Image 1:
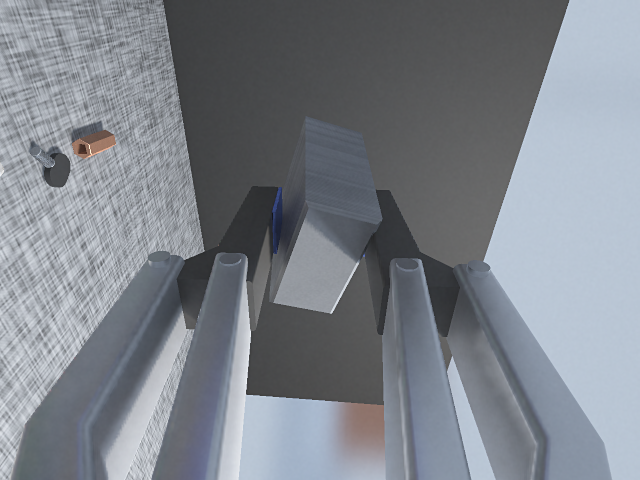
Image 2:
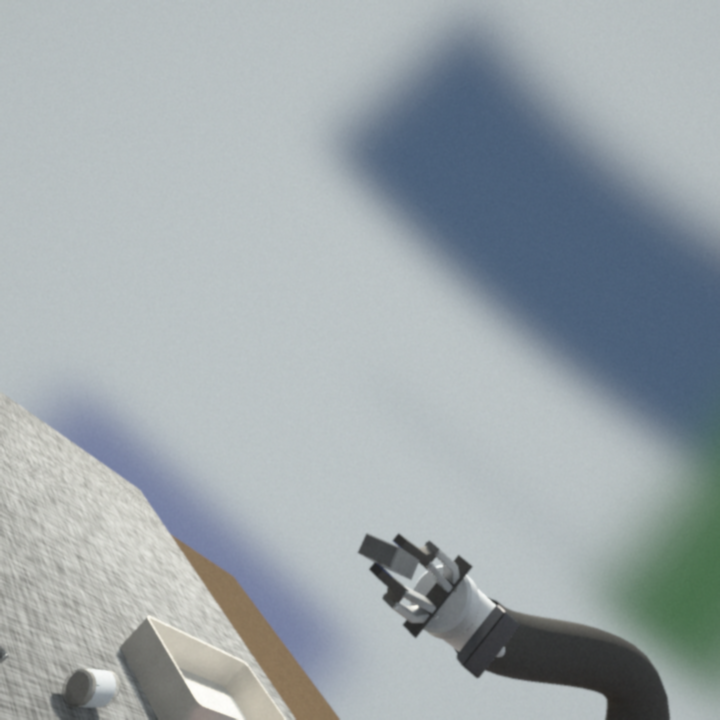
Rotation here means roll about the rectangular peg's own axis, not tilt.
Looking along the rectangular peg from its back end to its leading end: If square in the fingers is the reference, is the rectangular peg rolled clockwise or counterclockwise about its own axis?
clockwise
